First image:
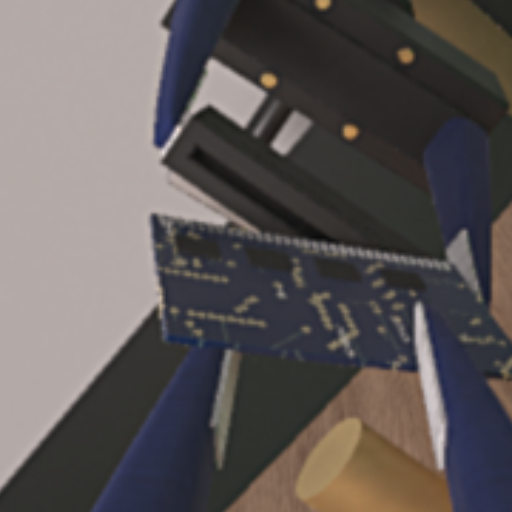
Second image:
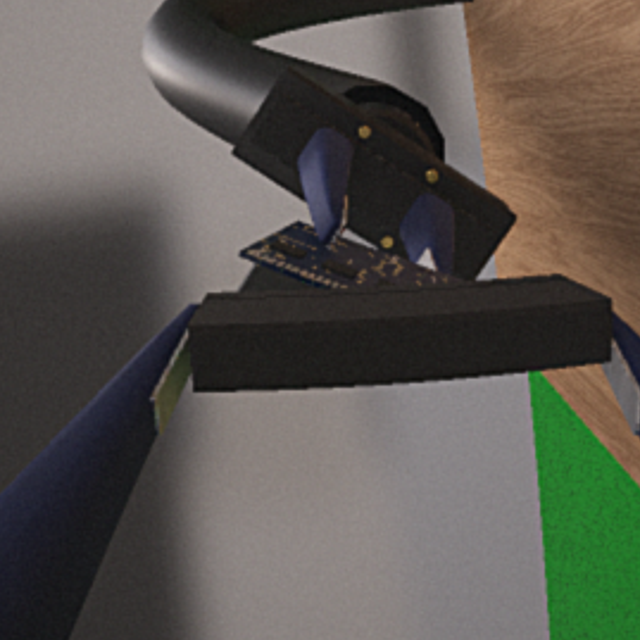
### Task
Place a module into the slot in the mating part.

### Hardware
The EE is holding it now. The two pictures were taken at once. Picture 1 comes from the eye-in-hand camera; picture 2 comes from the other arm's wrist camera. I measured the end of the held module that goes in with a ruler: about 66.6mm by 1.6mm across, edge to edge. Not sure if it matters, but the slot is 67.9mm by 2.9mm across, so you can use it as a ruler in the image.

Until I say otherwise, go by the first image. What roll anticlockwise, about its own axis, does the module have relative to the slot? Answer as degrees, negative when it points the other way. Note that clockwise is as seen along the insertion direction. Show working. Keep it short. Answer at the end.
Across its leading end, its midline runs from (156, 216) to (446, 265)
Matched to the slot, that would run from (177, 168) to (423, 306)
So it's rolled about 20° anticlockwise
So: +20

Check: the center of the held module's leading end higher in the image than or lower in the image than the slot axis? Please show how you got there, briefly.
Leading end at (308, 243), slot at (322, 241)
Gap along the axis ≈ 9.5 mm
Pushed straight in, it lands at (309, 233)
Its miss has a component of 7.7 px toward the top of the picture
Scale that way ≈ 4.48 px/mm
Offset = 7.7 / 4.48 = 1.7 mm
So: Higher

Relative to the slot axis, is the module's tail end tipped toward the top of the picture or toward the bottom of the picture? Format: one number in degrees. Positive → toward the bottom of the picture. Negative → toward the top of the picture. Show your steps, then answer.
Leading end at (308, 243)
30 mm back along its center line: (343, 318)
If it were straight, that would be at (305, 283)
The difference has a component of 37.9 px toward the bottom of the picture
At about 5.4 px/mm, that's 37.9 / 5.4 = 7.0 mm
Its tail end leans asin(7.0 / 30) = 13° that way, so its leading end points toward the top of the picture
So: +13

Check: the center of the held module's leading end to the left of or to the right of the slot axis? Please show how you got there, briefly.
Leading end at (308, 243), slot at (322, 241)
Gap along the axis ≈ 9.5 mm
Pushed straight in, it lands at (309, 233)
Its miss has a component of 13.2 px to the left
Scale that way ≈ 4.62 px/mm
Offset = 13.2 / 4.62 = 2.9 mm
So: Left

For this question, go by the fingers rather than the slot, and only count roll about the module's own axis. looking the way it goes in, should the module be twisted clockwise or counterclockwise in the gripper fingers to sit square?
counterclockwise

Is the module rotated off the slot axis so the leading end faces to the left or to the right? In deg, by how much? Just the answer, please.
Left, 13°

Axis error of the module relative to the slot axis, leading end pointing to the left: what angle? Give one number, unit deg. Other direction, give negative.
+13

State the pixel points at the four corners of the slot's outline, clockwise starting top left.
(197, 146), (452, 318), (444, 329), (189, 157)

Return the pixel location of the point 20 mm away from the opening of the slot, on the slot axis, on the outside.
(322, 264)

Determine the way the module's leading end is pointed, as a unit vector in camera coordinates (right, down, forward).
[-0.25, -0.31, 0.92]

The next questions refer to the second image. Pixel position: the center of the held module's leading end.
(369, 304)

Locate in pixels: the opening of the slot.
(388, 313)

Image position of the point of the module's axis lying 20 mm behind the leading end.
(387, 283)

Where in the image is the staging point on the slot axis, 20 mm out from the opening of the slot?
(378, 295)

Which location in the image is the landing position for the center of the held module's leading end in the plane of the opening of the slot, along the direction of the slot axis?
(373, 313)

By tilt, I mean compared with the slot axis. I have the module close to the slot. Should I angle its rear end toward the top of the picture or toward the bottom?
Bottom

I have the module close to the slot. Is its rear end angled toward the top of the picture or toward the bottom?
Top
